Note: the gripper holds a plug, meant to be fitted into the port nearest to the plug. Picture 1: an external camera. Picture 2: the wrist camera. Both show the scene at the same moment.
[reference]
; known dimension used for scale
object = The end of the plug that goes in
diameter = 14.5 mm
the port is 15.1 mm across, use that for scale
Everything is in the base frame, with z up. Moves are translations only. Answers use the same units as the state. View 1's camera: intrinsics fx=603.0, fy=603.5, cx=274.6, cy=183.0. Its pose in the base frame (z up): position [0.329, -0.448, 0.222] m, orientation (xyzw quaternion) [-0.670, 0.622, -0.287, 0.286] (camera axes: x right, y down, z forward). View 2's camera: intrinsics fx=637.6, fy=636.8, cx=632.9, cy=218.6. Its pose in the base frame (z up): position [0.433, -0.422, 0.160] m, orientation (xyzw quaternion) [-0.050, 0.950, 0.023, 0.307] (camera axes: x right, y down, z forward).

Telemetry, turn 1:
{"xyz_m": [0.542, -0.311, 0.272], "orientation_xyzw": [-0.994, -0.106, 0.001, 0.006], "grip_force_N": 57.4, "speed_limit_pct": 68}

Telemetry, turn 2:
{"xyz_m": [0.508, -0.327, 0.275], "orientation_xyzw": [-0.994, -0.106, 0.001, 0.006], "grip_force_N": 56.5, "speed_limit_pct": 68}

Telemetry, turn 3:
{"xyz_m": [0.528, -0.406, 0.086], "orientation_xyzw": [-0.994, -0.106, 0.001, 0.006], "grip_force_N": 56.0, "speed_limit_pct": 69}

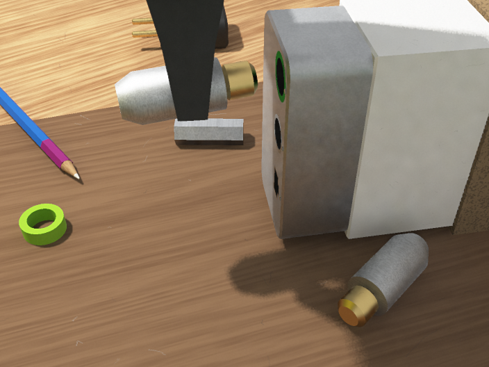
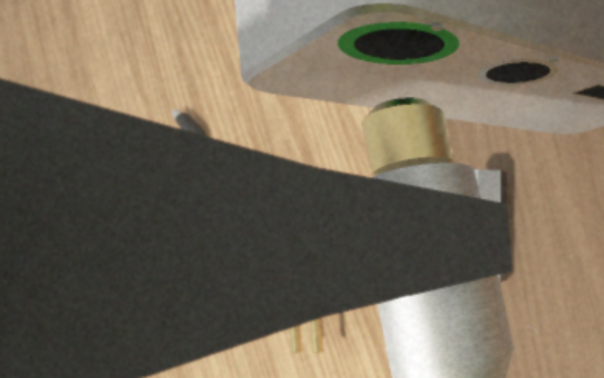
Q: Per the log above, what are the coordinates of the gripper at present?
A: [0.528, -0.406, 0.086]

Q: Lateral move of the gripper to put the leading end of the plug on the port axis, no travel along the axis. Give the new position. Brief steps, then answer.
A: Now at [0.528, -0.406, 0.086]
Move by [-0.006, -0.002, 0.003]
x: 0.528 - 0.006 = 0.522
y: -0.406 - 0.002 = -0.408
z: 0.086 + 0.003 = 0.089
=> [0.522, -0.408, 0.089]
